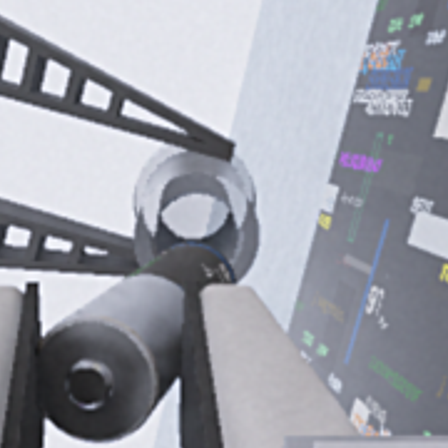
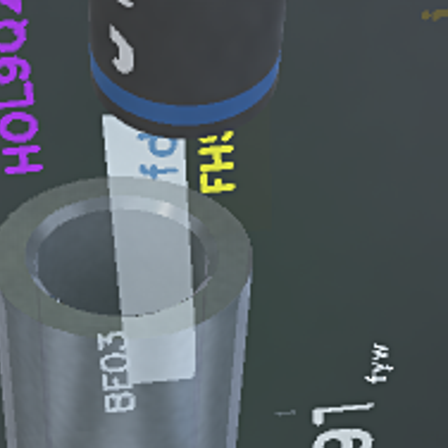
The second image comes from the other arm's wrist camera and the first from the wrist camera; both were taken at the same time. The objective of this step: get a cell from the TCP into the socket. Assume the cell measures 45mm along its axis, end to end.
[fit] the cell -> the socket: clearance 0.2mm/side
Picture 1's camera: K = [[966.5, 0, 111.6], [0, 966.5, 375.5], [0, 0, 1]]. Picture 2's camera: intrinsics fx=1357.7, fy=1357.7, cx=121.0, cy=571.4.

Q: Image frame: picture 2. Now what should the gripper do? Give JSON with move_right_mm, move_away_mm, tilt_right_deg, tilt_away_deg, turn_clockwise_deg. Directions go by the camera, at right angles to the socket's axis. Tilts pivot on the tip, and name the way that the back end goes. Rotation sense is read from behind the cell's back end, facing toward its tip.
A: {"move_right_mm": -3.5, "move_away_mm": -0.6, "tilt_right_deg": 0, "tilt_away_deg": 11, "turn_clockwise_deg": 0}
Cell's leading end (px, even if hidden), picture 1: (193, 285)
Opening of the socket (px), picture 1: (196, 237)
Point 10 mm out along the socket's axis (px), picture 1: (197, 253)
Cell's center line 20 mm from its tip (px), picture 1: (157, 319)
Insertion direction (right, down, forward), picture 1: [0.07, -0.32, 0.94]
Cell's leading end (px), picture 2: (183, 77)
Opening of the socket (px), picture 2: (121, 253)
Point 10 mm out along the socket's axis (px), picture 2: (121, 109)
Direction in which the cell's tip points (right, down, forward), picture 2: [0.01, 0.47, 0.88]
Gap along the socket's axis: 12 mm
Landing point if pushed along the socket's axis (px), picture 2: (177, 248)
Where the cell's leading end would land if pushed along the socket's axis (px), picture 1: (192, 264)
